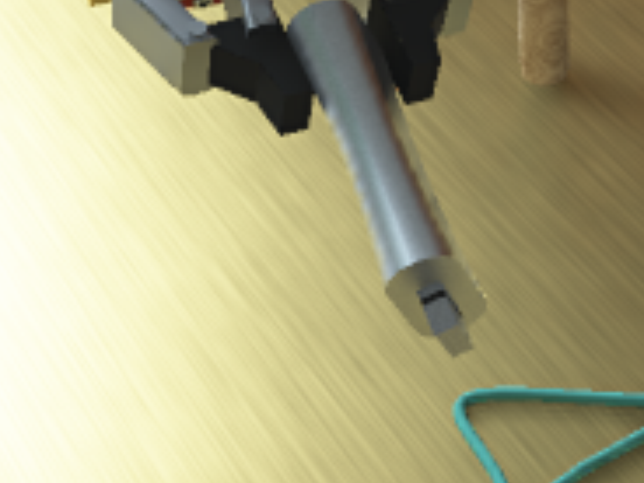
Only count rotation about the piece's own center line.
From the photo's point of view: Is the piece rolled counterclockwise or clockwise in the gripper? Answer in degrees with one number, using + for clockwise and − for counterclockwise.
-27
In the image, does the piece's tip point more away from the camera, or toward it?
Toward
